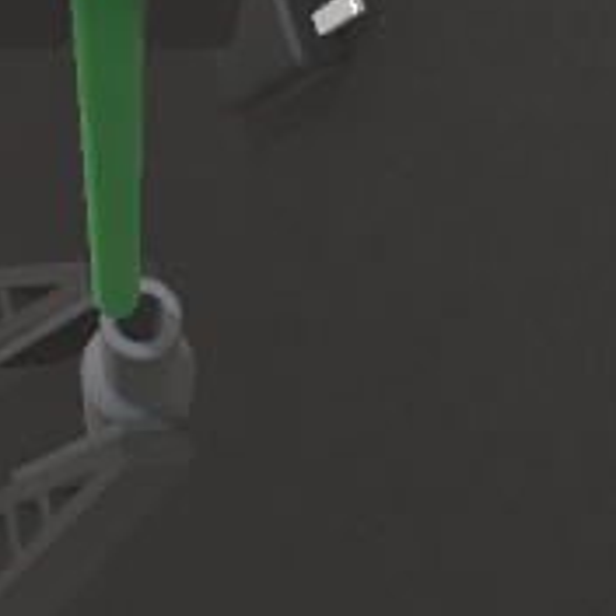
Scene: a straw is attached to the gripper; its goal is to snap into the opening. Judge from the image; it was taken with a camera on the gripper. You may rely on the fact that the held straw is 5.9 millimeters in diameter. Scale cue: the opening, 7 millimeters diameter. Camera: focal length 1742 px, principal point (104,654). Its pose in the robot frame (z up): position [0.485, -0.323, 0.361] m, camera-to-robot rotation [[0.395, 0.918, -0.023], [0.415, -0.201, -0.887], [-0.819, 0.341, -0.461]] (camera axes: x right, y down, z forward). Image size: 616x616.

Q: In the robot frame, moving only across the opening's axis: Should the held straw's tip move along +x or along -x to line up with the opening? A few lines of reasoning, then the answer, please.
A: Move right ≈ 3.4 mm, along [0.40, 0.42, -0.82]
Move toward the bottom of the picture ≈ 1.3 mm, along [0.92, -0.17, 0.36]
x: 3.4 × 0.4 + 1.3 × 0.92 = 2.6 mm
Answer: +x

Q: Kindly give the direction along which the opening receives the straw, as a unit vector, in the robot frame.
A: [0.01, -0.89, -0.45]

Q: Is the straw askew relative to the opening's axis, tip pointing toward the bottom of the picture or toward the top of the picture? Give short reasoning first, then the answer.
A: Tip at (116,296)
50 mm back along its center line: (112,154)
If it were straight, that would be at (116,176)
The difference has a component of 22.4 px toward the top of the picture
At about 9.73 px/mm, that's 22.4 / 9.73 = 2.3 mm
Its rear end leans asin(2.3 / 50) = 3° that way, so its tip points toward the bottom of the picture
Answer: down

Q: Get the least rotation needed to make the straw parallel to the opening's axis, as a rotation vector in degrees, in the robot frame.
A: [1, 1, -2]

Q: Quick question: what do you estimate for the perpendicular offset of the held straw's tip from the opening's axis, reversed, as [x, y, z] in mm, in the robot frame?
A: [2.5, 1.2, -2.3]

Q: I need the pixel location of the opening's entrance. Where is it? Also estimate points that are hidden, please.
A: (141,317)

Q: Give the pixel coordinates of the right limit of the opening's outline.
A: (167,317)

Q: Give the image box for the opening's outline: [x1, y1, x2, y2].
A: [115, 292, 167, 343]

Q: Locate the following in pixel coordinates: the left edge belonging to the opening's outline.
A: (115,317)

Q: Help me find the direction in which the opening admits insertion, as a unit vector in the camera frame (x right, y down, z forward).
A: [0.01, 0.04, 1.00]

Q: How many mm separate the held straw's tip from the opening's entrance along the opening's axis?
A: Unclear when looking along the axis: probably 0 to 23 mm. A look from the side would settle it.

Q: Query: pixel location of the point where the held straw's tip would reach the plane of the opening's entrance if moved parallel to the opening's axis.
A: (116,308)
